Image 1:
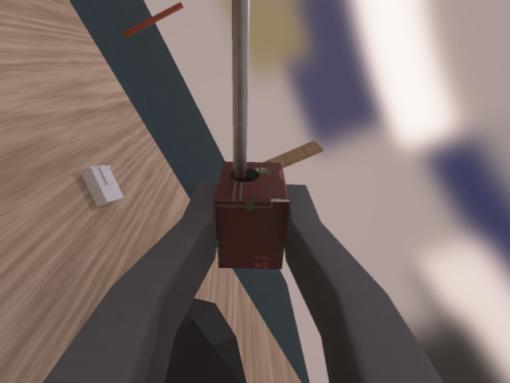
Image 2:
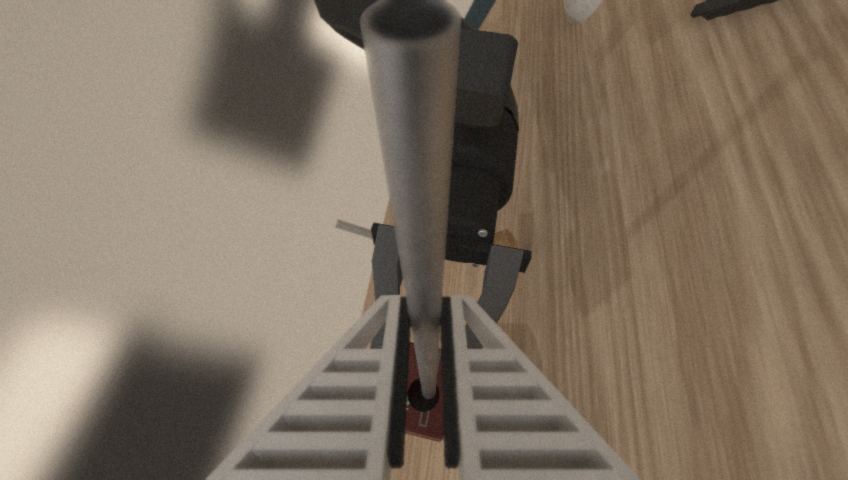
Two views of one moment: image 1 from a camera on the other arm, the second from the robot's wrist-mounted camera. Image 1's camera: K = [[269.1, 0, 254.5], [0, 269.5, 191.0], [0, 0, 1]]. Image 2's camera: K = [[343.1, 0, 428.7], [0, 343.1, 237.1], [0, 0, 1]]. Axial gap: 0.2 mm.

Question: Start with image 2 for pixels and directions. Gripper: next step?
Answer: It's lined up and straight, so slide it straight in.
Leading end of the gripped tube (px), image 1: [239, 175]
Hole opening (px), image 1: [244, 174]
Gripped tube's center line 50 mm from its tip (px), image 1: [240, 42]
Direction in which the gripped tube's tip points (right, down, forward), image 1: [-0.03, 0.86, 0.51]
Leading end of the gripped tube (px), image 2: [428, 391]
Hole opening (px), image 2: [423, 394]
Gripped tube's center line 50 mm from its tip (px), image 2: [427, 365]
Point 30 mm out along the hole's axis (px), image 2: [422, 380]
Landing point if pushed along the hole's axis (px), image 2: [428, 391]
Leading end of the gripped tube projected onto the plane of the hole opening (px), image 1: [239, 176]
